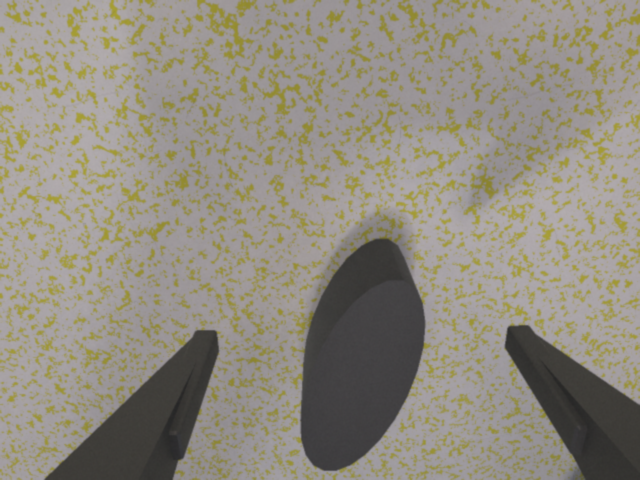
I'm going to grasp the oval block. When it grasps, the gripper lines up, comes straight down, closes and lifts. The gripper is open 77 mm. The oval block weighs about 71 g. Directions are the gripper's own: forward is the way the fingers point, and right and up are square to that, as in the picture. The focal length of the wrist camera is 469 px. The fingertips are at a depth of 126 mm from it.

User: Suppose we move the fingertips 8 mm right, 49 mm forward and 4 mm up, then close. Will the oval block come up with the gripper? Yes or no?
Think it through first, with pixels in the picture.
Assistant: Open fingertips: (265, 252) and (477, 249)
Their height above the table: 9 mm
Way in: clear.
The fingers overlap it by 26 mm from their tips.
They meet a corner or a slope.
That's too steep for friction to hold.
Answer: No

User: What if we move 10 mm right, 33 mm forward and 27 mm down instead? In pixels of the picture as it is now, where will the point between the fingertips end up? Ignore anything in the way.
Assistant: (380, 349)

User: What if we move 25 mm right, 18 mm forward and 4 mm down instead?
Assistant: (436, 315)

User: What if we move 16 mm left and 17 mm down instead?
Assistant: (304, 390)

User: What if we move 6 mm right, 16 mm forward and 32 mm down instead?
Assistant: (374, 392)
